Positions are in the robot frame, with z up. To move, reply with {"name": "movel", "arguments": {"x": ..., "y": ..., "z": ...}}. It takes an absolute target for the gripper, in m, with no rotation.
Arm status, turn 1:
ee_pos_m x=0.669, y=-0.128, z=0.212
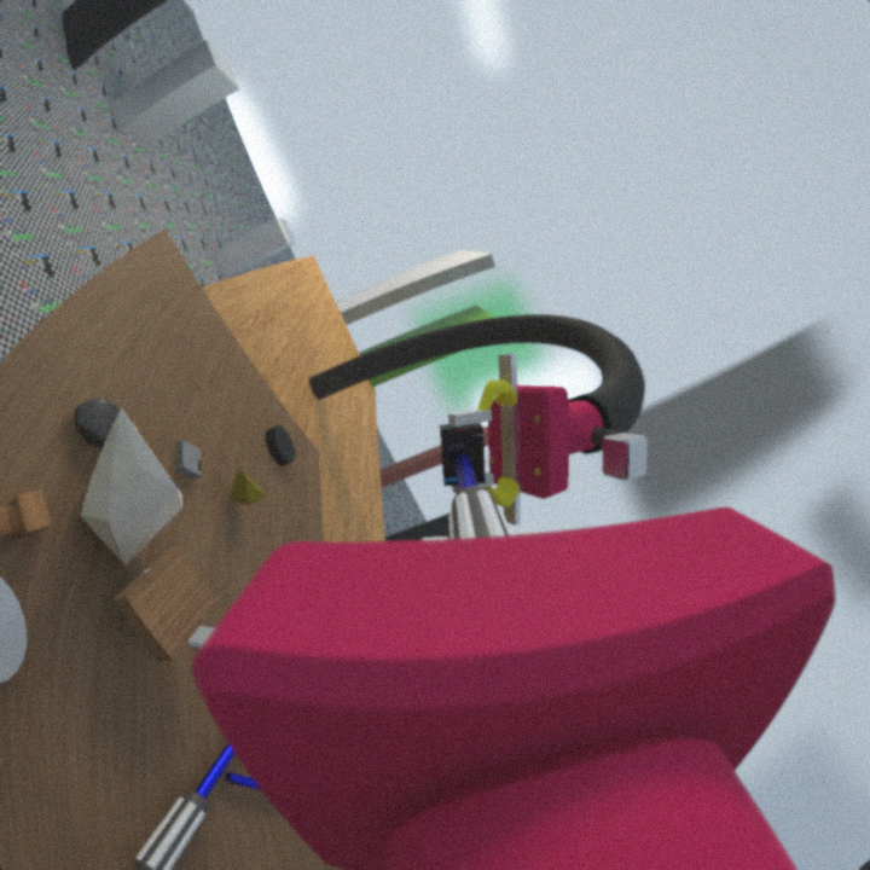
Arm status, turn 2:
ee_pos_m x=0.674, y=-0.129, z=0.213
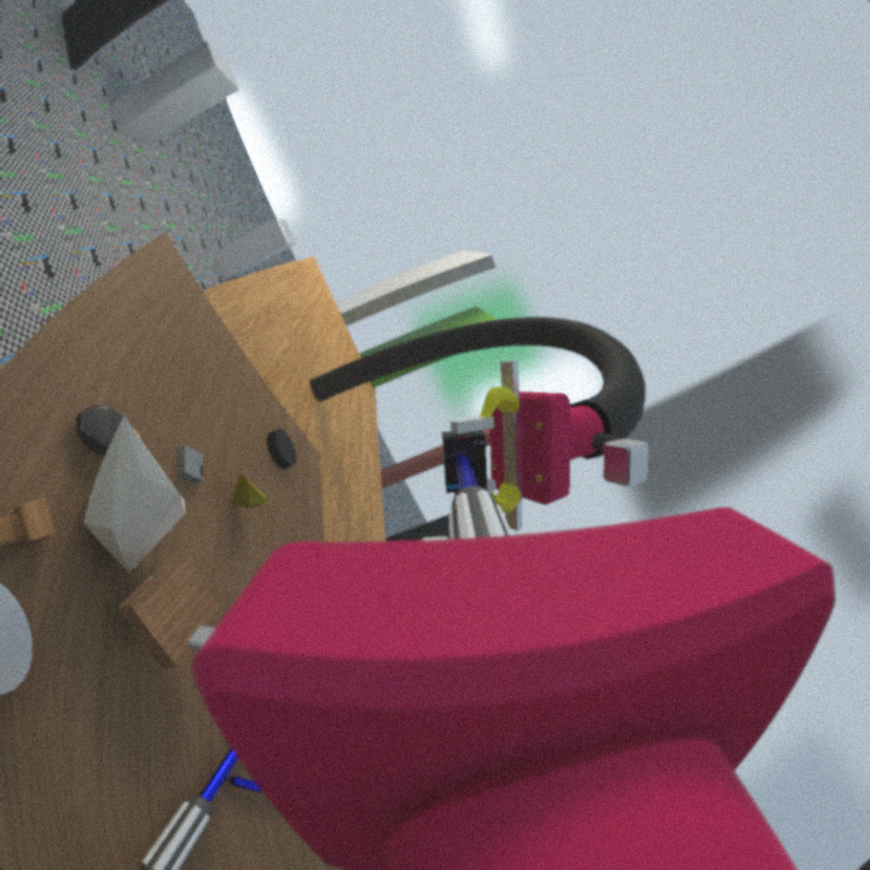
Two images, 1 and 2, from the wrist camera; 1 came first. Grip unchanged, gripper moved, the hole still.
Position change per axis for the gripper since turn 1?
x=0.005, y=-0.001, z=0.001
